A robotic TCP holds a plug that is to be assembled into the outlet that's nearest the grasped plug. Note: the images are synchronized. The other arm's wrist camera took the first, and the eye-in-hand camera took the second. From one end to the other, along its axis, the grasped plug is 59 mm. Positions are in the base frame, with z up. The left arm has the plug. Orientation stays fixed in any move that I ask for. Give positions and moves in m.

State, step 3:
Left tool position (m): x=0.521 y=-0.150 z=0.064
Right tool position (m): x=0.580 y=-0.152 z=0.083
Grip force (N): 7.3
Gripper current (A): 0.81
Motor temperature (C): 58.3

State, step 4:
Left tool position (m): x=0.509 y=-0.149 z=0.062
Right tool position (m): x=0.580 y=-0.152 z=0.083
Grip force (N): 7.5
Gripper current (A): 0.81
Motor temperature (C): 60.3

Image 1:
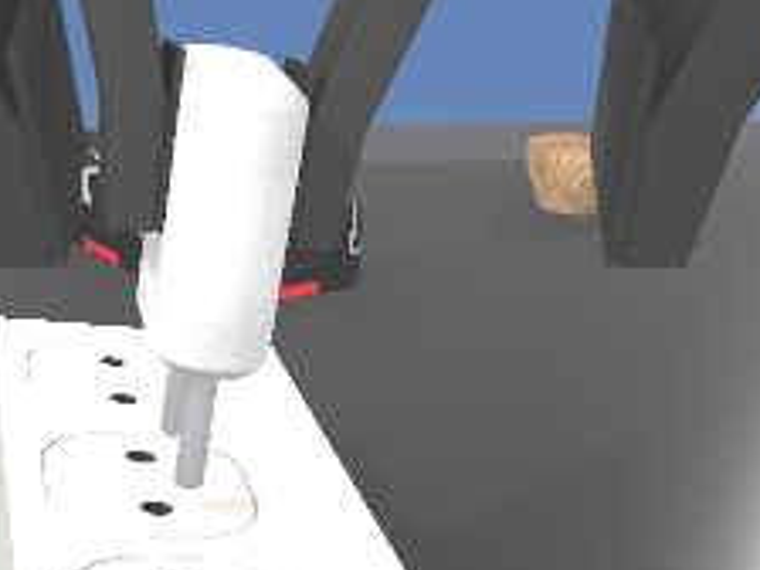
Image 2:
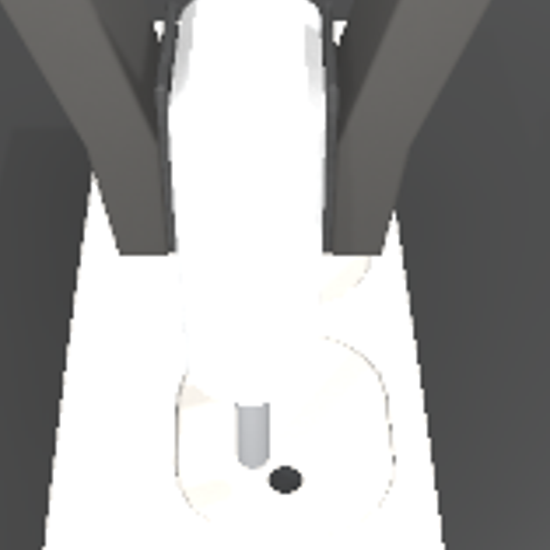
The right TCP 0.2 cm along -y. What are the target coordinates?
x=0.580 y=-0.154 z=0.083
